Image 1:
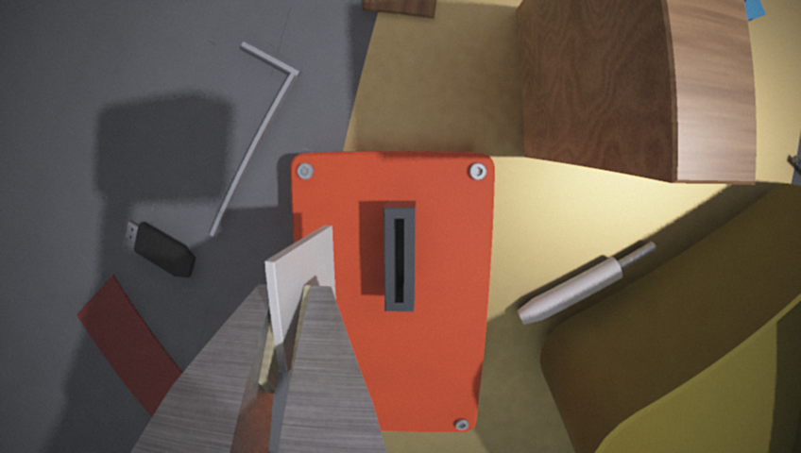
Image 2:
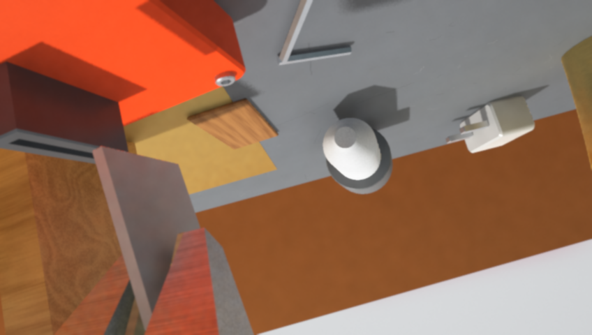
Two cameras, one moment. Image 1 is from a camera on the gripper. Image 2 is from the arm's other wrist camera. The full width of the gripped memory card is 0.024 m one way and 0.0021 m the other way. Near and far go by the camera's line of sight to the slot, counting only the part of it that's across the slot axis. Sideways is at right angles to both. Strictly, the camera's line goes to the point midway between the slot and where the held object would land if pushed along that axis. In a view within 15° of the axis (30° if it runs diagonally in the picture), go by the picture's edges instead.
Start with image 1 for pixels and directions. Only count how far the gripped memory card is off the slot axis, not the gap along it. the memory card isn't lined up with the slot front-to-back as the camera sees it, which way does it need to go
forward, toward the camera
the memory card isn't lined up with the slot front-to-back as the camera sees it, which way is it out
back, away from the camera
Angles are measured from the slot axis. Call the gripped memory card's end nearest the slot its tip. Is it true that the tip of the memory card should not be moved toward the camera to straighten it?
Yes
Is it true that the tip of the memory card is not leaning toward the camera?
No
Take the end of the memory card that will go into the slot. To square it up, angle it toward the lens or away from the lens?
Away from the lens
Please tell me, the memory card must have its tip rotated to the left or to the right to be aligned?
To the left.
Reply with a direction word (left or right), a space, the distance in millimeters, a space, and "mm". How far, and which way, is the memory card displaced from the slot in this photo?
left 15.9 mm
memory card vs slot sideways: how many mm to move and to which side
15.9 mm, right
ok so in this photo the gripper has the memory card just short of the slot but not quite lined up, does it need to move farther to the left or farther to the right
farther to the right
